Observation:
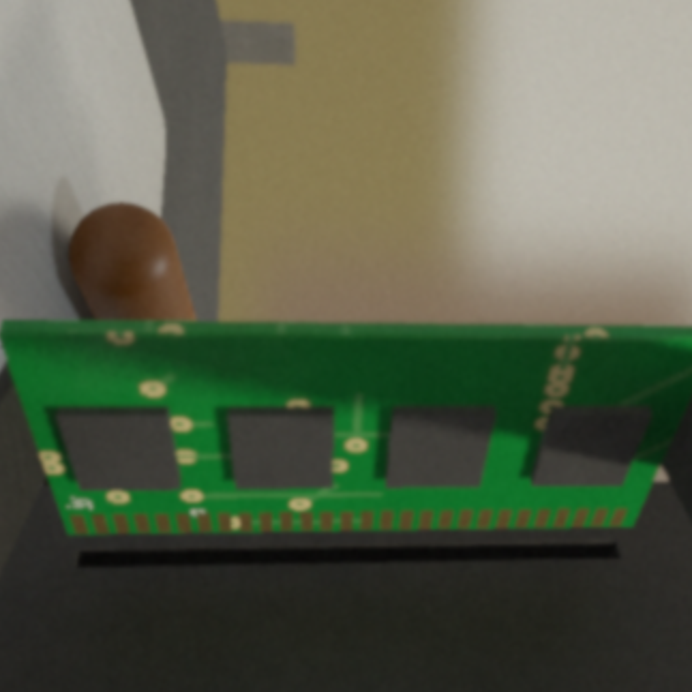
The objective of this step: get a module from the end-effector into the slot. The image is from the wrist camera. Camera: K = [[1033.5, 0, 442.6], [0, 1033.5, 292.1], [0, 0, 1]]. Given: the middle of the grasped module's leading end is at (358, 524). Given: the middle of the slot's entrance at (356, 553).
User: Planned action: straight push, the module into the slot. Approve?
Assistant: Yes. It's lined up and straight, so push it straight in.

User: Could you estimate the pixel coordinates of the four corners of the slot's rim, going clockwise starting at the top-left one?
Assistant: (84, 549), (611, 541), (614, 557), (81, 566)

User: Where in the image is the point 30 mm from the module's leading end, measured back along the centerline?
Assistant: (371, 339)

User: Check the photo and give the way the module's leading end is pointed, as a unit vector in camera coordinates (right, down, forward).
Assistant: [-0.09, 0.67, 0.74]

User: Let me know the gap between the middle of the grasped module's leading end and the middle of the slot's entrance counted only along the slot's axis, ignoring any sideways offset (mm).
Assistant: 6.2 mm

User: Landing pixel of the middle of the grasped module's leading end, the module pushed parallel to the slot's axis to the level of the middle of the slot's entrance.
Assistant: (356, 553)

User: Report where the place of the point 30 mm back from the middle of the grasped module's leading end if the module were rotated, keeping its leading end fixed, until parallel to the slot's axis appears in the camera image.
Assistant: (371, 337)
